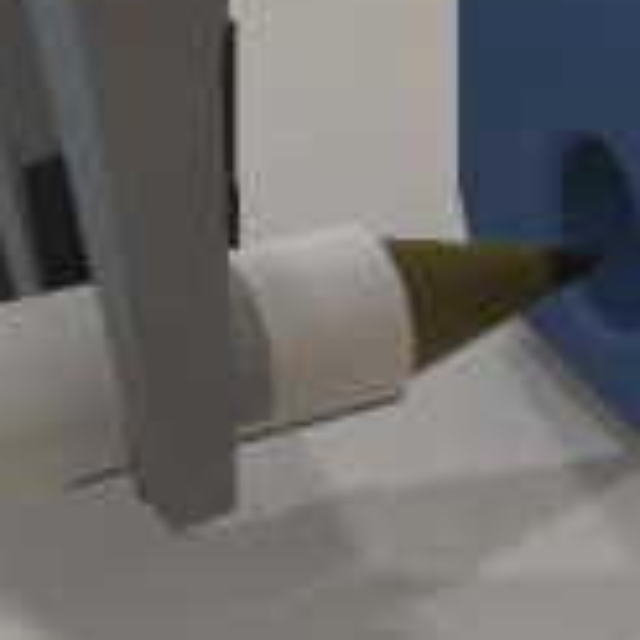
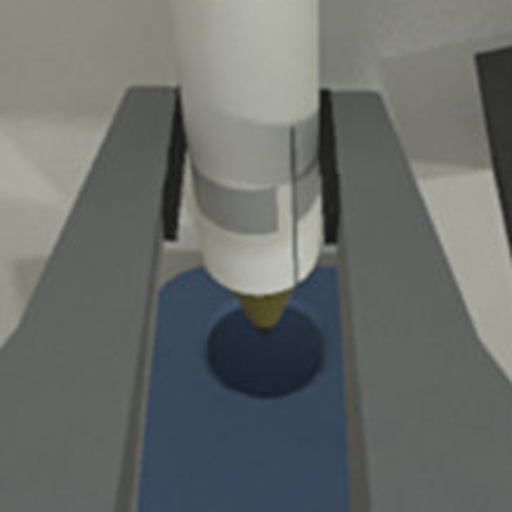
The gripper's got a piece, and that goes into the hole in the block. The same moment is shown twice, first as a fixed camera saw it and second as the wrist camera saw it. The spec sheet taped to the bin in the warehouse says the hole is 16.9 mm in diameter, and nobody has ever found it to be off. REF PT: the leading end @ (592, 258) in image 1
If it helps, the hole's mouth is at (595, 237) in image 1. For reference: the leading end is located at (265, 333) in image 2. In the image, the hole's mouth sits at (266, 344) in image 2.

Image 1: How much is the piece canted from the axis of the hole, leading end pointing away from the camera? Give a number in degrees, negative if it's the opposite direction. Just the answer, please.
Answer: 4

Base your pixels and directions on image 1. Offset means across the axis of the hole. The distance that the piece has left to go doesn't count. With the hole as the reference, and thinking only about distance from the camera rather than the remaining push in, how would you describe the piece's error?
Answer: Further from the camera than the target
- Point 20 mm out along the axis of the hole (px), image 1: (374, 289)
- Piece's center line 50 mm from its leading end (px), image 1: (29, 397)
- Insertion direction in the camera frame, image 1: [0.86, -0.16, 0.48]
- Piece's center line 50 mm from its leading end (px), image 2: (249, 85)
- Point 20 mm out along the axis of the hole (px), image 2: (270, 260)
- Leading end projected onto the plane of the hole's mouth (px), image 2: (265, 333)
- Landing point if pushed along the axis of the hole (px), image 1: (595, 258)
